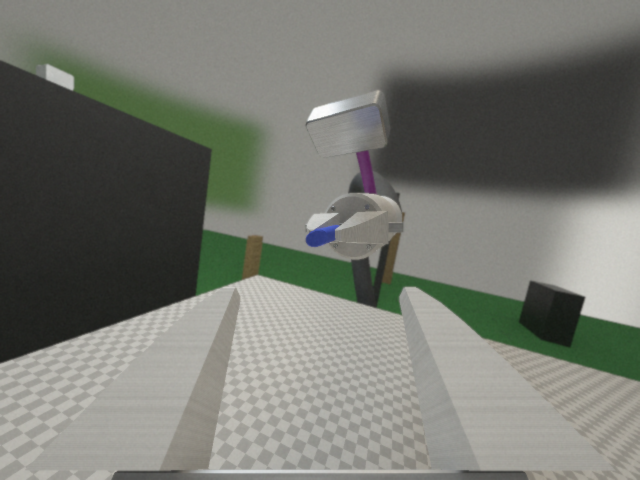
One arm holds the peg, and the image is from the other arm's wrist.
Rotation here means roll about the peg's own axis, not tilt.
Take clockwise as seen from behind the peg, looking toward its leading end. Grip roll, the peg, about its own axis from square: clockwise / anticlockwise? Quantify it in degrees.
Clockwise, 18°
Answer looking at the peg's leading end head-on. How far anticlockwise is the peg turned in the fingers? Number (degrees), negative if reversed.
18
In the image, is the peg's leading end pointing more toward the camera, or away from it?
Toward
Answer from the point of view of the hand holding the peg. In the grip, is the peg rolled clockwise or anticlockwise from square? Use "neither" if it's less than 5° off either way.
Clockwise
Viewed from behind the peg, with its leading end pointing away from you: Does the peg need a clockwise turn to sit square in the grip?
No
